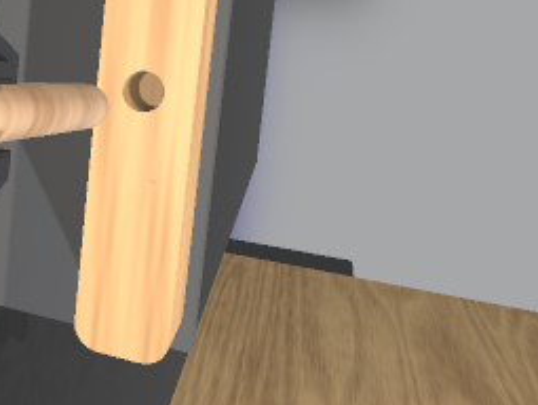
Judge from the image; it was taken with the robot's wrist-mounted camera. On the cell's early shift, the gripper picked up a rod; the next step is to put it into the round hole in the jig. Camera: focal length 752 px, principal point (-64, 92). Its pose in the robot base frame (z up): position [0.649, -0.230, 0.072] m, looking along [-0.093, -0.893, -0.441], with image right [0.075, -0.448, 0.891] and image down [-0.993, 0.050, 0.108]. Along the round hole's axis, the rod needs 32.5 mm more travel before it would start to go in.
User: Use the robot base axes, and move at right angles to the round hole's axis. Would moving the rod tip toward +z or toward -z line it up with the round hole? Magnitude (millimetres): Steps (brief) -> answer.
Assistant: Move to the right ≈ 3.0 mm, along [0.08, 0.00, 1.00]
Move toward the bottom of the picture ≈ -1.0 mm, along [-1.00, 0.00, 0.08]
z: 3.0 × 1.0 + -1.0 × 0.08 = 2.9 mm
Answer: 2.9 mm +z
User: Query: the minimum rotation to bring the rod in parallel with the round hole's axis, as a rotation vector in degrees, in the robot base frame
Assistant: [2, 0, 3]
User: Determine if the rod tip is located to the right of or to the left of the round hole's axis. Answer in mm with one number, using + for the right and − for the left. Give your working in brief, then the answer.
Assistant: Leading end at (86, 106), round hole at (143, 91)
Gap along the axis ≈ 32.5 mm
Pushed straight in, it lands at (128, 95)
Its miss has a component of 14.6 px to the left
Scale that way ≈ 4.93 px/mm
Offset = 14.6 / 4.93 = 3.0 mm
Answer: -3.0
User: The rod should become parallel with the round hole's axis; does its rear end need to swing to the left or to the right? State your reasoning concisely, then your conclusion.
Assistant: Leading end at (86, 106)
30 mm back along its center line: (18, 110)
If it were straight, that would be at (24, 121)
The difference has a component of 6.4 px to the left
At about 7.13 px/mm, that's 6.4 / 7.13 = 0.9 mm
Its rear end leans asin(0.9 / 30) = 2° that way, so its leading end points to the right
Answer: Right
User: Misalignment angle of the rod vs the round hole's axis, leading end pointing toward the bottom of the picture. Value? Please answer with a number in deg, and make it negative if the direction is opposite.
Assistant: 3
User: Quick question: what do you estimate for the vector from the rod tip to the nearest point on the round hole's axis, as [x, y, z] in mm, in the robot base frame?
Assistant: [1.2, 0.0, 2.9]
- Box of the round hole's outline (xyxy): [122, 70, 164, 112]
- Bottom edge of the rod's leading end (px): (85, 128)
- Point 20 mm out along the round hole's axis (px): (120, 96)
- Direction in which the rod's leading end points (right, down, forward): [0.47, 0.00, 0.88]
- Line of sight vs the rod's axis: 17°
